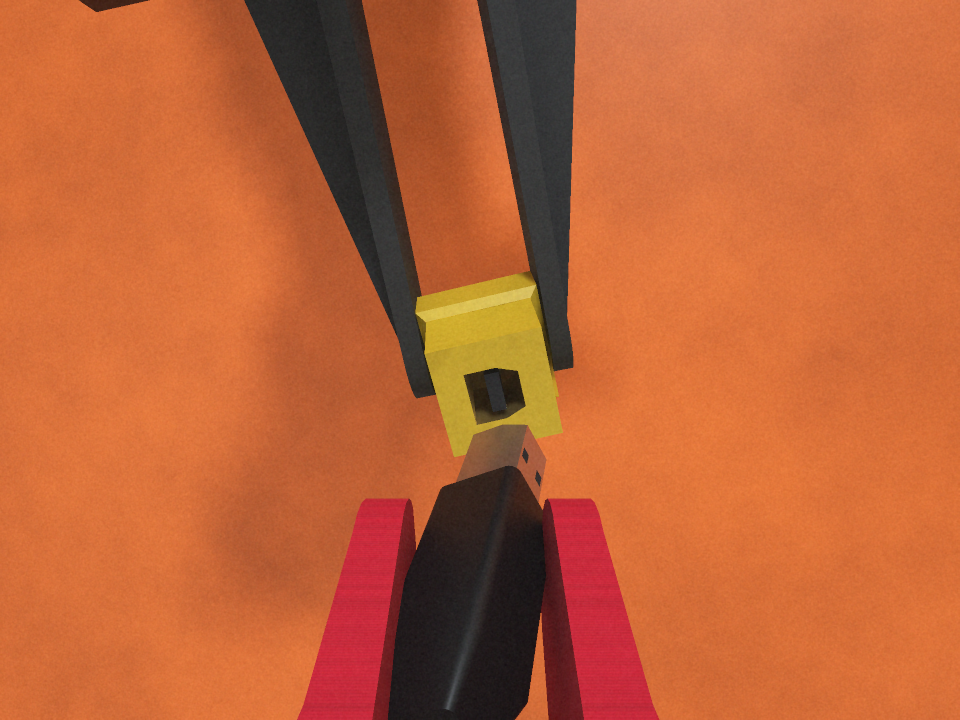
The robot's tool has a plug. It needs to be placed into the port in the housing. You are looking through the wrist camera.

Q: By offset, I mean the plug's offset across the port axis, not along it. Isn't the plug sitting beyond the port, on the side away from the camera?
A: Yes

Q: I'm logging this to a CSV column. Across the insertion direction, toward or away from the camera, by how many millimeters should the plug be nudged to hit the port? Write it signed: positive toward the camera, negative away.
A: 1.1

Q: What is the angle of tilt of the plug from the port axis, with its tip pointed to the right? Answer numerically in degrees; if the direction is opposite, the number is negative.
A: +14

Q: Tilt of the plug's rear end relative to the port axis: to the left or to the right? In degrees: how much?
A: left, 14°

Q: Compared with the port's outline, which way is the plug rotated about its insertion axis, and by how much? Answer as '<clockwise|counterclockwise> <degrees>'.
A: counterclockwise 15

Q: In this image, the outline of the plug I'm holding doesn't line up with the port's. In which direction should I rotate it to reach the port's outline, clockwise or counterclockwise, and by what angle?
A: Clockwise, 15°.

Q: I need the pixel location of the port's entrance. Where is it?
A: (495, 394)

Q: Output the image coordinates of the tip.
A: (512, 449)

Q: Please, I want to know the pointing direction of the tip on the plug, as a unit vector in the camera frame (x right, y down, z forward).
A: [0.19, -0.44, 0.88]

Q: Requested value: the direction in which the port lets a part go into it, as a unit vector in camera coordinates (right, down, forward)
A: [-0.05, -0.39, 0.92]

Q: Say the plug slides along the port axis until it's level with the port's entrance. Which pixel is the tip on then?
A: (502, 400)

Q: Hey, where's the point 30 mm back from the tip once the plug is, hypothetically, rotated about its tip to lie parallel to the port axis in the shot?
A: (545, 625)

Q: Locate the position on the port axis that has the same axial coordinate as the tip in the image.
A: (504, 443)
